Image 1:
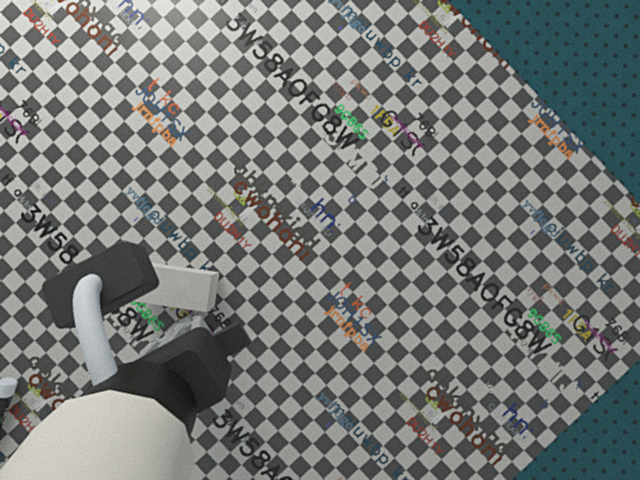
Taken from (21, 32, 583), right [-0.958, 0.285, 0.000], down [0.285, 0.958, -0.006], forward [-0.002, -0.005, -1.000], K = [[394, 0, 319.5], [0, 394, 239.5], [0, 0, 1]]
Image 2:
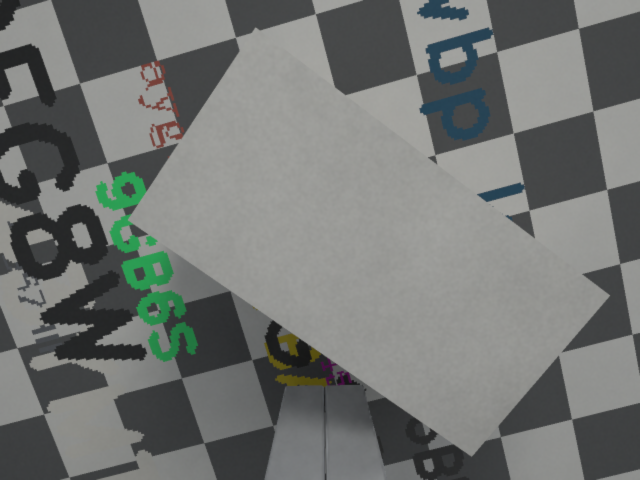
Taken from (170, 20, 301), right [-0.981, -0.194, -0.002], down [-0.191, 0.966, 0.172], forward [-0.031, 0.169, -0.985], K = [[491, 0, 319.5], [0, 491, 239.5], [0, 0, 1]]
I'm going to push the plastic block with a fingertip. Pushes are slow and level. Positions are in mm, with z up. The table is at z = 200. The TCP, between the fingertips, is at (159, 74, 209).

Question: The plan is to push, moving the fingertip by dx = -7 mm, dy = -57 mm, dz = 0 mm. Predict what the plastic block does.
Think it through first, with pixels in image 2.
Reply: The push goes from (325, 431) to (422, 158).
In image 2, it goes mostly up.
The center of mass is at (364, 242). Projected to the push's height, it's at (362, 238).
The push's line passes right of the center of mass.
Pushing up, right of the center of mass, turns it counterclockwise.
Answer: It slides, and turns counterclockwise by about 55° (seen from above).
